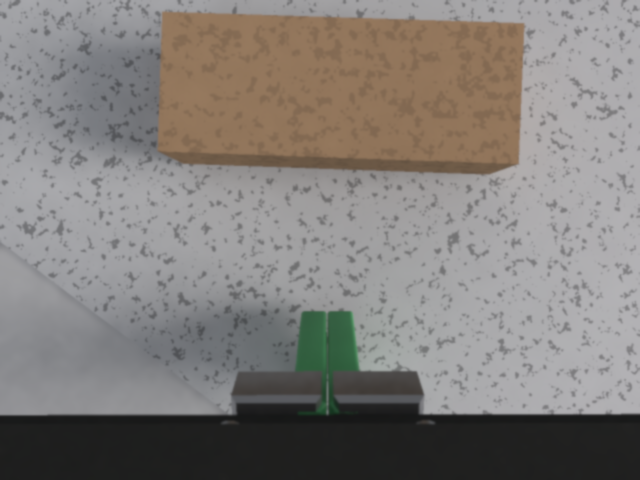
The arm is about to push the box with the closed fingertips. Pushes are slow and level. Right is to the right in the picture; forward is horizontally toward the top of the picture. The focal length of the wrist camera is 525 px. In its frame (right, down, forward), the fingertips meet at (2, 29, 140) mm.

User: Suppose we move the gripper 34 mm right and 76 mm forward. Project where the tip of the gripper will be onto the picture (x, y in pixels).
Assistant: (455, 61)

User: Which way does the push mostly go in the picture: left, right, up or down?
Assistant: up

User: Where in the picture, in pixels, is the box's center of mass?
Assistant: (338, 99)

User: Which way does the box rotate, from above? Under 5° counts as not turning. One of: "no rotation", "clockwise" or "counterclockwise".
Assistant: counterclockwise

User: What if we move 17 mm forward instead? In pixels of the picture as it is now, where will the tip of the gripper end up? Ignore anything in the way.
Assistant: (326, 286)
